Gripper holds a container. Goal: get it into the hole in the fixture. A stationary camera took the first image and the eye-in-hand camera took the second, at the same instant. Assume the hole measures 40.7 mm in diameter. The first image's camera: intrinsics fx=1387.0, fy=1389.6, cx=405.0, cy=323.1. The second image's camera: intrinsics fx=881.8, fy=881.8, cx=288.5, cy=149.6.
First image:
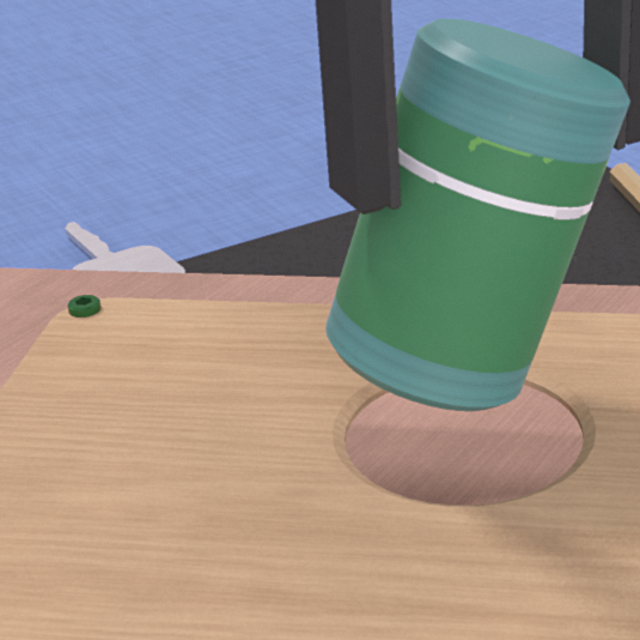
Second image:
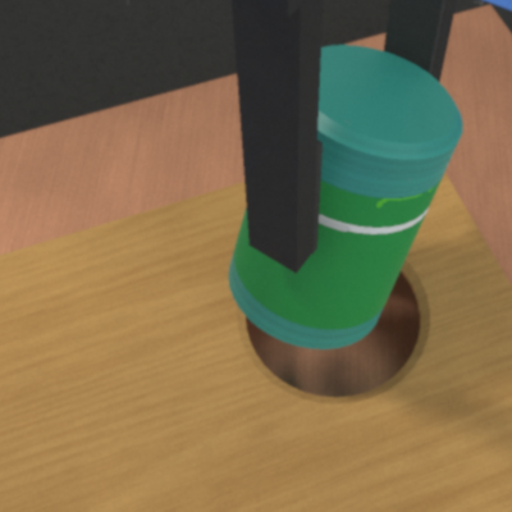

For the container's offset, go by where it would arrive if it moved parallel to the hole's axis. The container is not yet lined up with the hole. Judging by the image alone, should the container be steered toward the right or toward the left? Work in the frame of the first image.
Toward the right

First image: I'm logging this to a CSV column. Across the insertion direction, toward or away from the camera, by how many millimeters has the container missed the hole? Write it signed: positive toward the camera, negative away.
-2

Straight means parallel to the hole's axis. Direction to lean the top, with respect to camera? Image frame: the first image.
Toward the camera.

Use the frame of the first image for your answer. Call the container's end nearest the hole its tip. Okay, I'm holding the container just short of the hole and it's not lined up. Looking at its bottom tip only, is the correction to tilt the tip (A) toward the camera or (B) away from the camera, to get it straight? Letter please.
B

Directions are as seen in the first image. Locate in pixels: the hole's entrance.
(463, 427)

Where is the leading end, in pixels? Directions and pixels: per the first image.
(420, 364)

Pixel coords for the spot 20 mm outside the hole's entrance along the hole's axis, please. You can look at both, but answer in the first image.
(461, 324)

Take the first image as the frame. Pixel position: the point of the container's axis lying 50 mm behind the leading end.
(518, 82)

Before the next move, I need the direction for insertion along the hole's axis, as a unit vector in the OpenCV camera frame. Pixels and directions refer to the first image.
[0.04, 0.87, 0.49]

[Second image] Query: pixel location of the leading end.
(303, 292)

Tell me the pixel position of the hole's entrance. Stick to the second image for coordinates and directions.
(333, 310)

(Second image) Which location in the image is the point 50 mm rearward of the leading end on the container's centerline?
(369, 111)

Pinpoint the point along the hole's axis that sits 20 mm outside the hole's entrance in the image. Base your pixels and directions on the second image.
(336, 267)

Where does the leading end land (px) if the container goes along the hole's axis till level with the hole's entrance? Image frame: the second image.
(302, 315)

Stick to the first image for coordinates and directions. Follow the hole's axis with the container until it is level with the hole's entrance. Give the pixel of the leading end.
(422, 421)

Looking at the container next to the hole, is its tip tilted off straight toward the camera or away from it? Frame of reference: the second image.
Its tip is tilted off toward the camera.

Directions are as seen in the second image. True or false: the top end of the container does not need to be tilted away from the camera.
True
